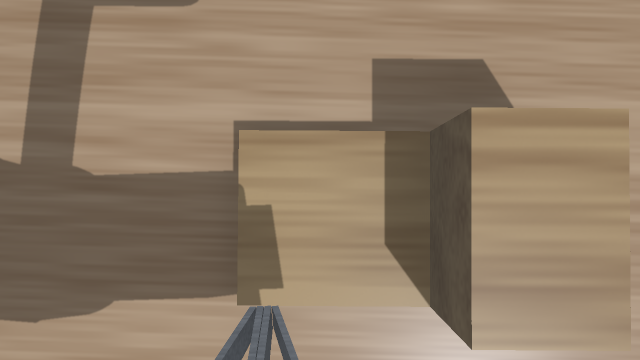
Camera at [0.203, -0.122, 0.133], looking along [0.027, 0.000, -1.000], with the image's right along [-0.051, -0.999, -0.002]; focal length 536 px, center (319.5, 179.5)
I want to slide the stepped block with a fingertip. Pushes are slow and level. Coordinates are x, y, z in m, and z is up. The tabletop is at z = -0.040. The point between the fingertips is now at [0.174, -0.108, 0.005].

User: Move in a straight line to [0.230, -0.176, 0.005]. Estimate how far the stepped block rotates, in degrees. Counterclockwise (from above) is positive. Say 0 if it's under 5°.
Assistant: -26

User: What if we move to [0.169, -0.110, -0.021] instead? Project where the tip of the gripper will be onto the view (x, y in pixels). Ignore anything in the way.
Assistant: [282, 315]

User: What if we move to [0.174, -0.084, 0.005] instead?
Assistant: [165, 322]

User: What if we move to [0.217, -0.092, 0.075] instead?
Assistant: [33, 82]
